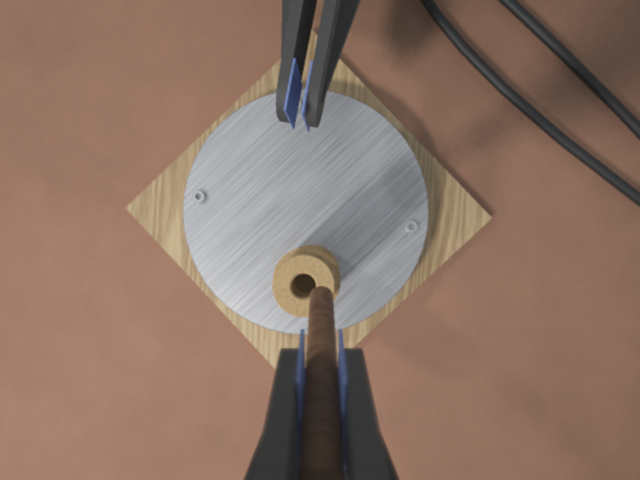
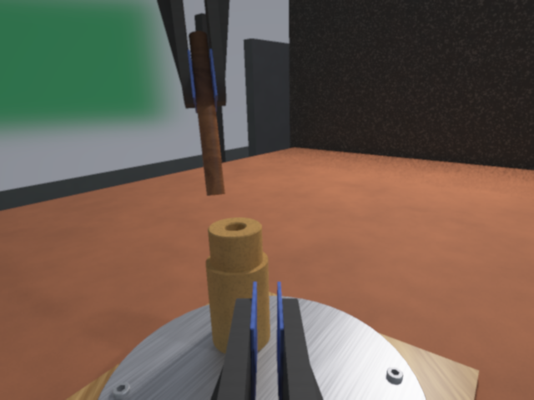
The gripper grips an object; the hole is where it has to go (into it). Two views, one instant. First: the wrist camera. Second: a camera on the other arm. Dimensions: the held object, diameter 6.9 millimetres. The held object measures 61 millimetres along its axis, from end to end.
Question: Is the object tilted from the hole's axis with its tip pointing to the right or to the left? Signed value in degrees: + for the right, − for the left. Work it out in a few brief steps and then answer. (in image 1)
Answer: Tip at (321, 296)
50 mm back along its center line: (321, 430)
If it were straight, that would be at (312, 344)
The difference has a component of 8.7 px to the right
At about 5.94 px/mm, that's 8.7 / 5.94 = 1.5 mm
Its rear end leans asin(1.5 / 50) = 2° that way, so its tip points to the left
Final answer: -2

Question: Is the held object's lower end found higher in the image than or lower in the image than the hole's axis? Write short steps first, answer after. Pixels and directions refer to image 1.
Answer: Tip at (321, 296), hole at (303, 286)
Gap along the axis ≈ 12.9 mm
Pushed straight in, it lands at (322, 290)
Its miss has a component of 4.3 px toward the bottom of the picture
Scale that way ≈ 3.06 px/mm
Offset = 4.3 / 3.06 = 1.4 mm
Final answer: Lower

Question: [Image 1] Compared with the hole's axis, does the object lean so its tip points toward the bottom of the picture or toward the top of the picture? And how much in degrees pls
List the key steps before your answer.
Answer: Tip at (321, 296)
50 mm back along its center line: (321, 430)
If it were straight, that would be at (312, 344)
The difference has a component of 91.4 px toward the bottom of the picture
At about 5.95 px/mm, that's 91.4 / 5.95 = 15.4 mm
Its rear end leans asin(15.4 / 50) = 18° that way, so its tip points toward the top of the picture
Final answer: Up, 18°

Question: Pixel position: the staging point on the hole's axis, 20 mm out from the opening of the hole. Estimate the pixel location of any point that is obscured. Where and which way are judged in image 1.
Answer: (298, 295)

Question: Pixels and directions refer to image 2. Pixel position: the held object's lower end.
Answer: (216, 194)

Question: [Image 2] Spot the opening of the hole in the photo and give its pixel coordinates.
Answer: (234, 226)

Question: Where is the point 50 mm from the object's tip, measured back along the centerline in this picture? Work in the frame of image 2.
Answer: (201, 63)

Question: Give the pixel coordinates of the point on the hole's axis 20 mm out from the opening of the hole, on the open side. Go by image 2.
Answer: (231, 176)

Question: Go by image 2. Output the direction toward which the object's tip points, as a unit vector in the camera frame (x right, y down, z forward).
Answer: [0.11, 0.99, 0.00]

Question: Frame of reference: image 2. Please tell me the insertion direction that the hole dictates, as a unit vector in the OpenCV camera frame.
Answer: [0.03, 0.95, 0.30]

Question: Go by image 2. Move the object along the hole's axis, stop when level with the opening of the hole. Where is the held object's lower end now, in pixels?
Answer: (218, 226)
